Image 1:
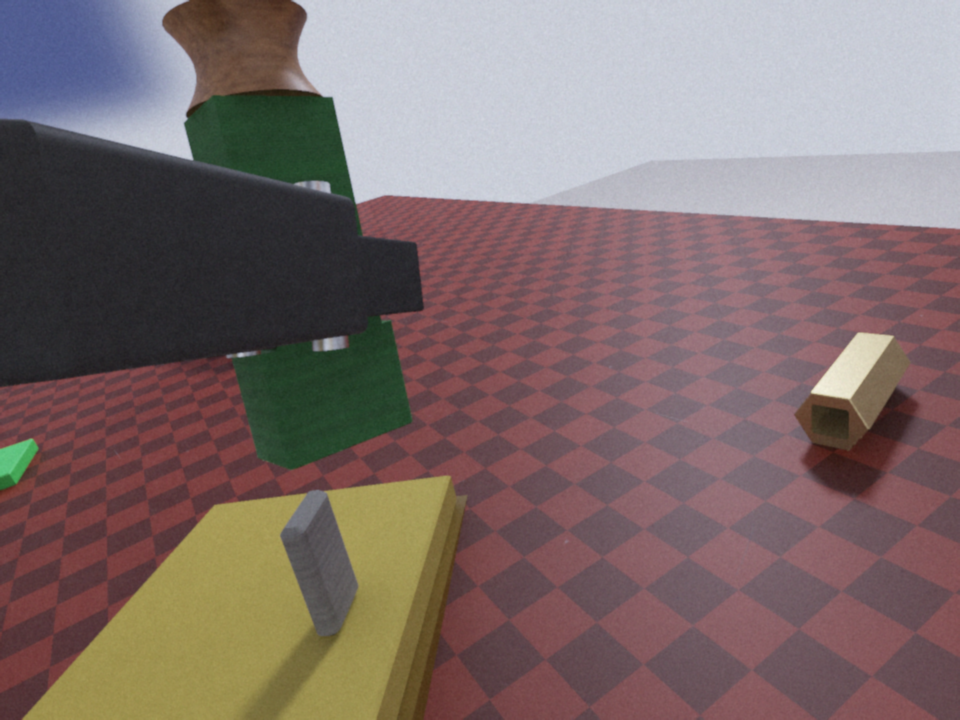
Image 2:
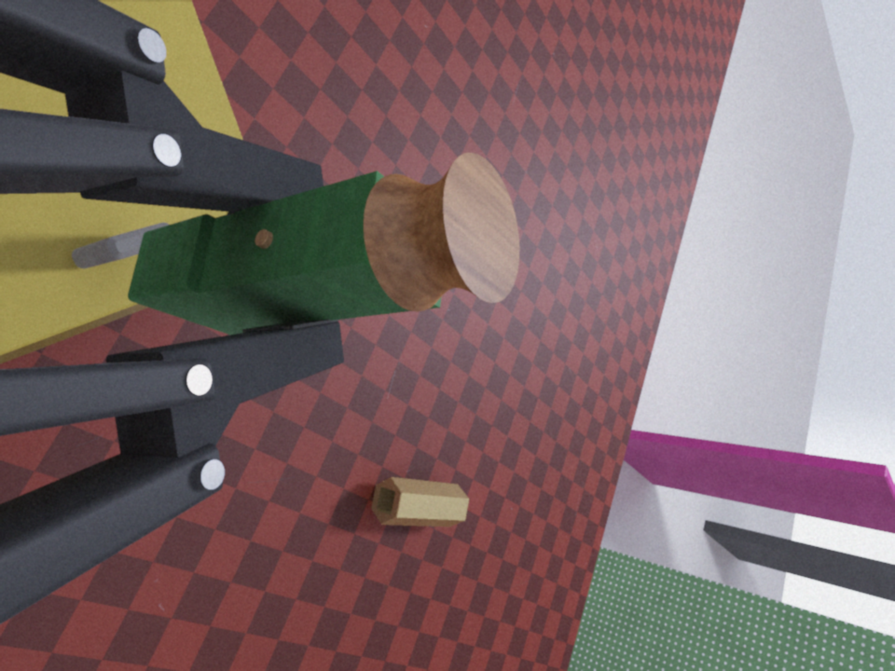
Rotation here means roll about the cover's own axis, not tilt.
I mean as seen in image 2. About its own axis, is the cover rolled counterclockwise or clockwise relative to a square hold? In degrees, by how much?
24 deg clockwise
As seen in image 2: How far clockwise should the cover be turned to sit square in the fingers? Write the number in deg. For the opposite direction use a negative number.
-24
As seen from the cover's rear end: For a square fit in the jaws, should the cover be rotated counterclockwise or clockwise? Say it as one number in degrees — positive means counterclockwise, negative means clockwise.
24
